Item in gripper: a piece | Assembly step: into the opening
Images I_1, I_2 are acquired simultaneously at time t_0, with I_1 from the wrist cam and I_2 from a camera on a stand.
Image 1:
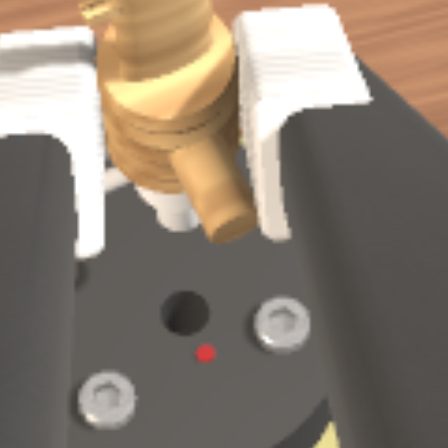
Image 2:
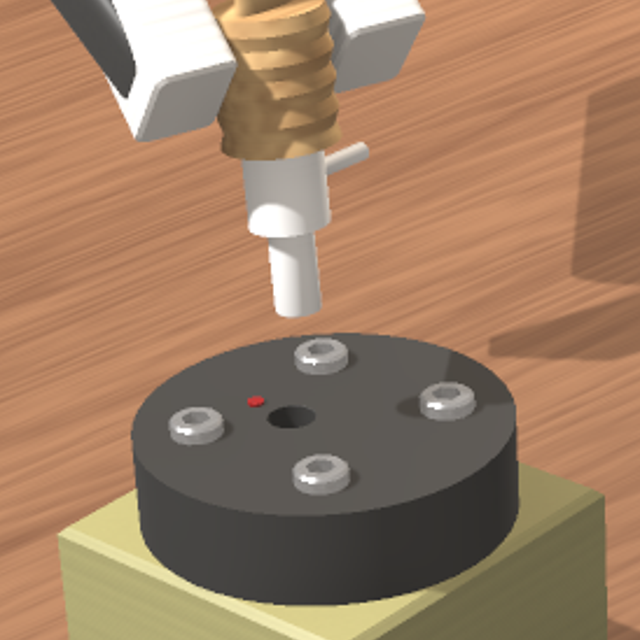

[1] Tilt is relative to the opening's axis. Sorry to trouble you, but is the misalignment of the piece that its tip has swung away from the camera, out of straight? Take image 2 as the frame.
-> No
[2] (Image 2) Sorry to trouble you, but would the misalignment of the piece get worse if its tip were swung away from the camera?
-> No
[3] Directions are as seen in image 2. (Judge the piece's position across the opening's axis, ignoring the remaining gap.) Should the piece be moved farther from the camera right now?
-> Yes
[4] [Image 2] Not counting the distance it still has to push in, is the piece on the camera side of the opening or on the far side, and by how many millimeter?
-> On the camera side, 4.0 mm.
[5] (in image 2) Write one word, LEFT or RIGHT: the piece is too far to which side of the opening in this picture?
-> RIGHT
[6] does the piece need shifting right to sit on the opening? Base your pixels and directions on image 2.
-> no
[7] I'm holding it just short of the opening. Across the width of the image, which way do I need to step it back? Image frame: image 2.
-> To the left.
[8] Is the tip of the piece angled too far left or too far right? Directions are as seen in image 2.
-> Too far right
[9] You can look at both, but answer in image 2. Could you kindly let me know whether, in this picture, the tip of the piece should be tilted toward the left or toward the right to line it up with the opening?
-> The tip should be tilted toward the left.
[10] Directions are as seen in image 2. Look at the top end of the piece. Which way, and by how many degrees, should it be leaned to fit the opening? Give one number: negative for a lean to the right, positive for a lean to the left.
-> -2°
